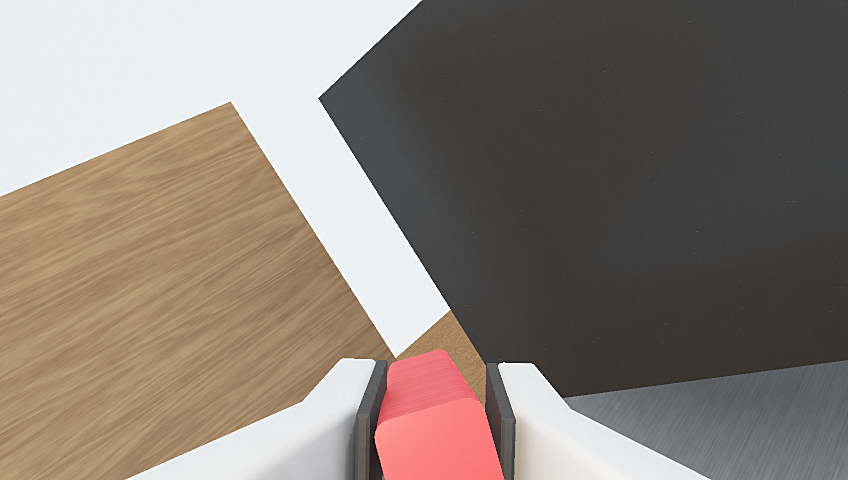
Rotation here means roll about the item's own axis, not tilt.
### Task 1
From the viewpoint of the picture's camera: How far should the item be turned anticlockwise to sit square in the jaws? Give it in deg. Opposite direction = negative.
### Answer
-17.0
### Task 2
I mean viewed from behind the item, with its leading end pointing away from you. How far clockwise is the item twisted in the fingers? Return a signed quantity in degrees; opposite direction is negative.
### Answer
-17.0
